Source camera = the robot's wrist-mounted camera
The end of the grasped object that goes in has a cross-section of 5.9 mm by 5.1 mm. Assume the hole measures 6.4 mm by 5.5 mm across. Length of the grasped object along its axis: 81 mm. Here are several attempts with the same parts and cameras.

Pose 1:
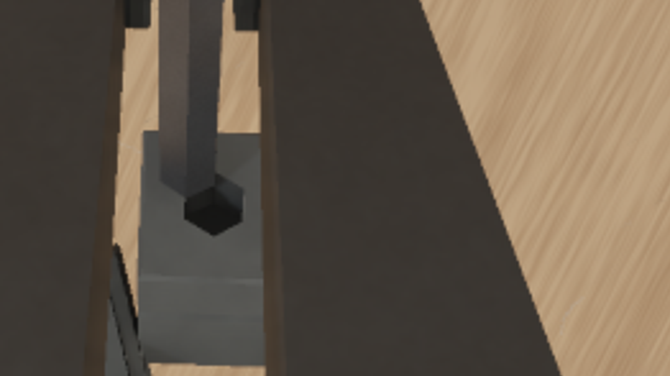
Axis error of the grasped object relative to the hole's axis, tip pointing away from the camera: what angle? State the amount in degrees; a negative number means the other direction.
0.1
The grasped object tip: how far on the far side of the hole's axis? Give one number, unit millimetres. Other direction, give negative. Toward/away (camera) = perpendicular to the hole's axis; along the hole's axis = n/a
3.2
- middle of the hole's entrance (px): (214, 203)

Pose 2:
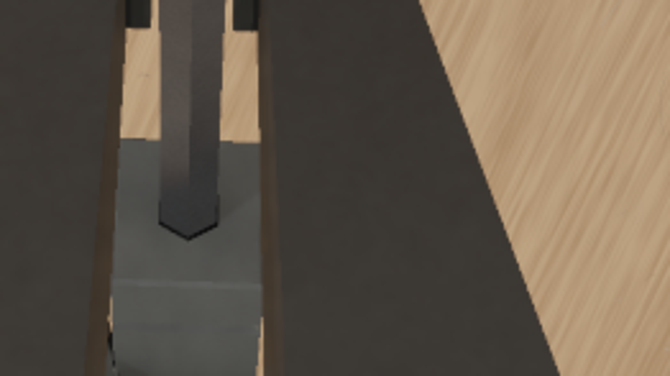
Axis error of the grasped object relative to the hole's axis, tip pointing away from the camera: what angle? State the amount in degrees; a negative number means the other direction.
0.0
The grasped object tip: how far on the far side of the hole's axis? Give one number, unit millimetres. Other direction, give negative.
0.0
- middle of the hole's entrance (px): (188, 209)

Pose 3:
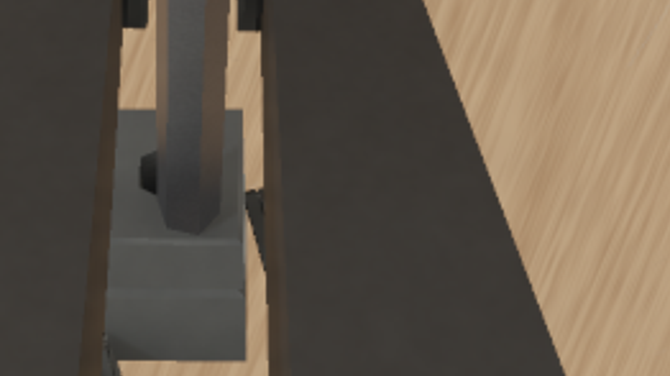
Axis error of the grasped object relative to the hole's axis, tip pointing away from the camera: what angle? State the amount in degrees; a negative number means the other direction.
4.6
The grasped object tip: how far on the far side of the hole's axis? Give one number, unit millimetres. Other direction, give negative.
-4.2
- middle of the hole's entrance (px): (168, 172)

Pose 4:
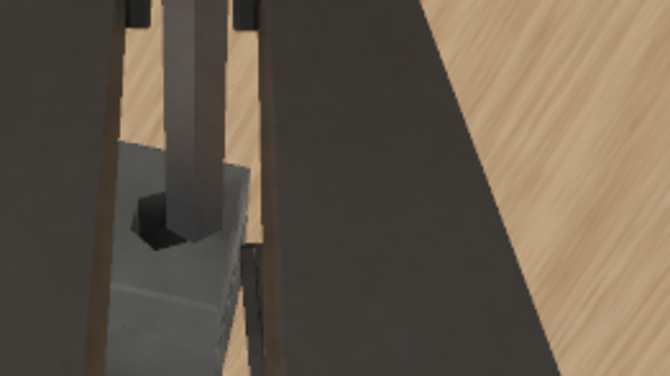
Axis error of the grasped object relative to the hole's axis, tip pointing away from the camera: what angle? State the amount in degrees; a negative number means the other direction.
-0.6
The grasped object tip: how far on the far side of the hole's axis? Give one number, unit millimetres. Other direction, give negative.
-0.7
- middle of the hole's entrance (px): (162, 220)

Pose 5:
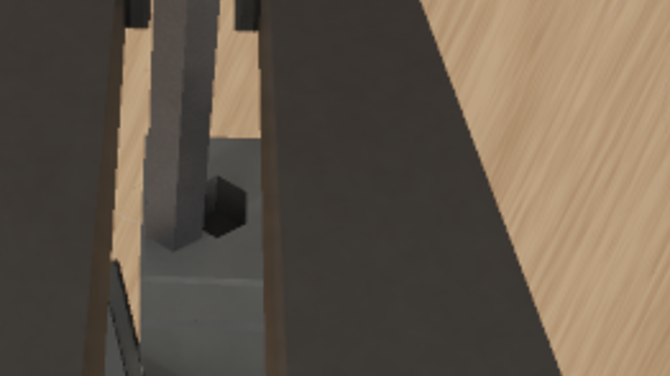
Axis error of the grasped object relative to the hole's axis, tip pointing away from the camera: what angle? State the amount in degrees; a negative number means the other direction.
-1.9
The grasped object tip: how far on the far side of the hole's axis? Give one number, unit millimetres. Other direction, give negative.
-2.1
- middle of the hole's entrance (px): (216, 206)
